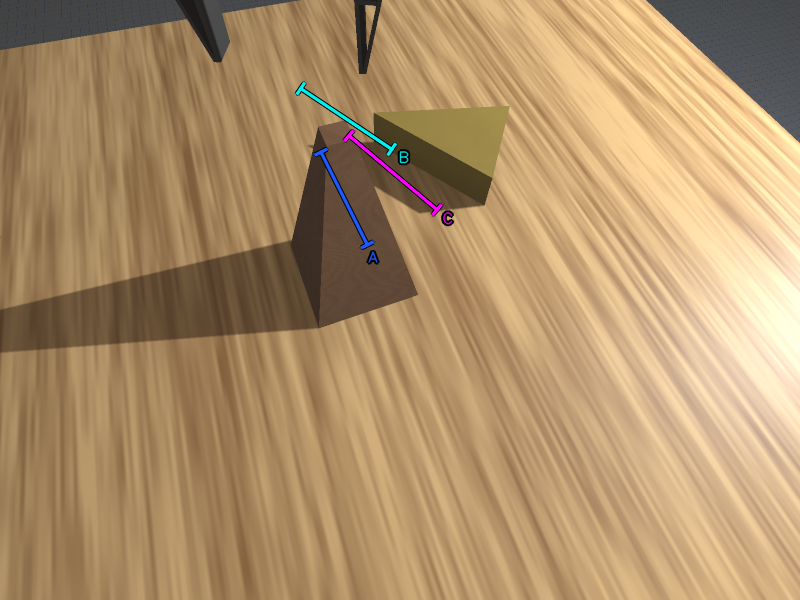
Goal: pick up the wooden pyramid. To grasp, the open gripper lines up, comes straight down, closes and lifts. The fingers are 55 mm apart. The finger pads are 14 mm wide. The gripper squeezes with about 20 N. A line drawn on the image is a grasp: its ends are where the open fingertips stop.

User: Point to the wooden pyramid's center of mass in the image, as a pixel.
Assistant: [349, 238]

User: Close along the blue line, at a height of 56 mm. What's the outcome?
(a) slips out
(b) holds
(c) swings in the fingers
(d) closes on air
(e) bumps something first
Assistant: b
